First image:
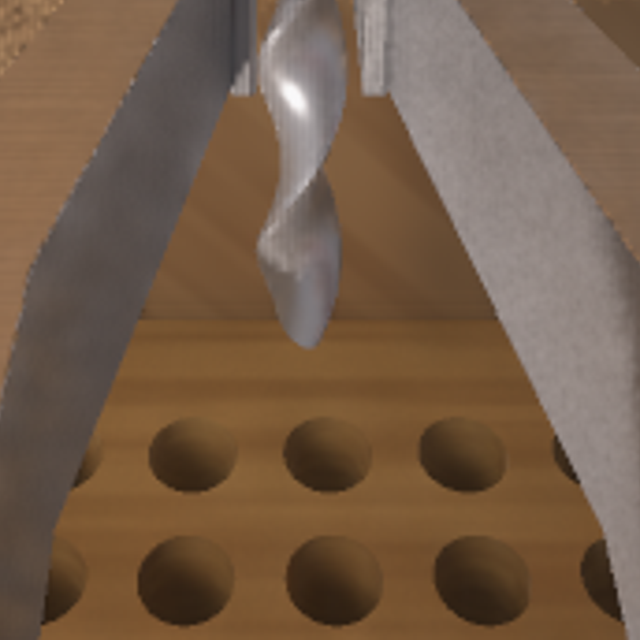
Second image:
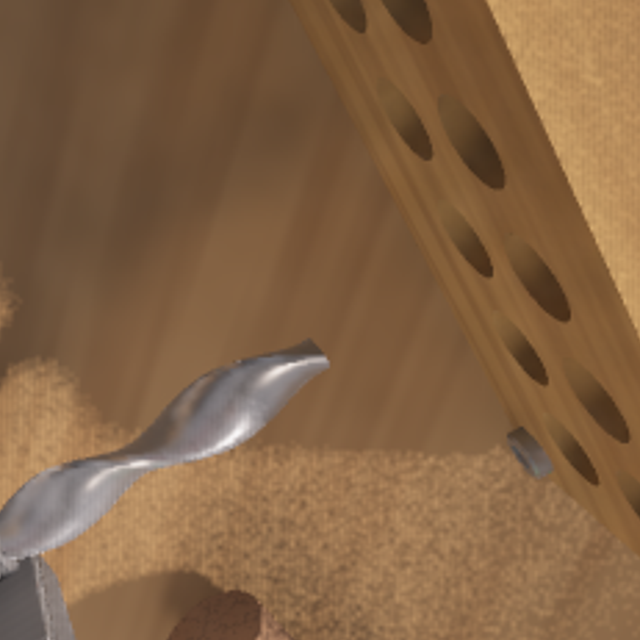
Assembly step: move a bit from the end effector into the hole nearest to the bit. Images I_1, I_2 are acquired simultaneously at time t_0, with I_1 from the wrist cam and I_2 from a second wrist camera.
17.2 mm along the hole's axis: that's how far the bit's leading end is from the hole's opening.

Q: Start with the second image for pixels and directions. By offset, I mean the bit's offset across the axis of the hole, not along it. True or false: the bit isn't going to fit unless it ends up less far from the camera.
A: True
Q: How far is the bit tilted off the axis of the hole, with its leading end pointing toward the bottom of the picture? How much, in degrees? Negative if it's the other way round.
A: 0
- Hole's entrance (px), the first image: [327, 453]
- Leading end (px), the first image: [297, 317]
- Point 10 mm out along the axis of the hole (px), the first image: [329, 381]
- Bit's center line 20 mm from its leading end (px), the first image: [300, 155]
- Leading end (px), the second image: [318, 352]
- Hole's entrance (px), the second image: [464, 239]
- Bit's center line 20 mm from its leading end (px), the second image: [154, 448]
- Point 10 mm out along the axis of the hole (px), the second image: [372, 294]
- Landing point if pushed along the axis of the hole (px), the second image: [472, 262]
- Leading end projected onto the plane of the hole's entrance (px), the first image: [296, 444]
